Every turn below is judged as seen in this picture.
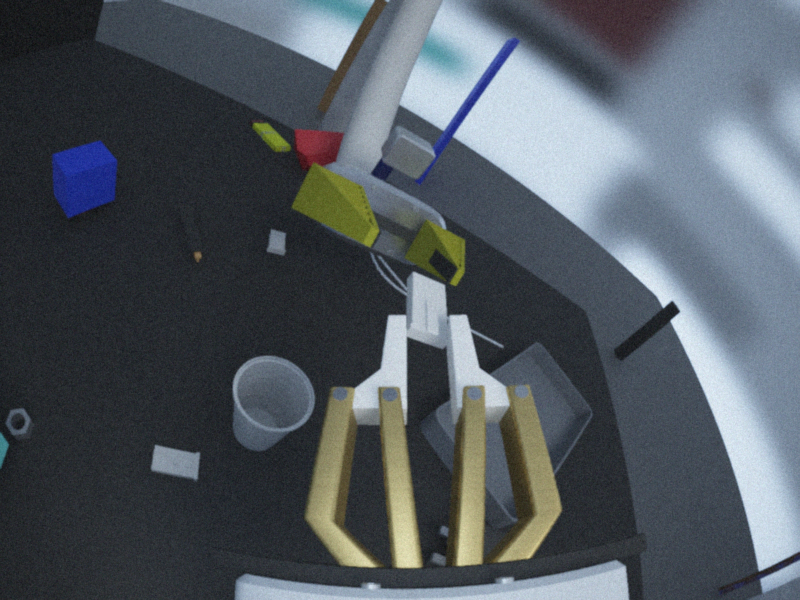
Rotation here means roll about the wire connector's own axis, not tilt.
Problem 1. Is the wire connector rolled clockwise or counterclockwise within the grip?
clockwise

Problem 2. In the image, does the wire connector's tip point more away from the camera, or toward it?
away

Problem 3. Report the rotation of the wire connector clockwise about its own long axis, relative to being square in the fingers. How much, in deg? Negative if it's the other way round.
+29
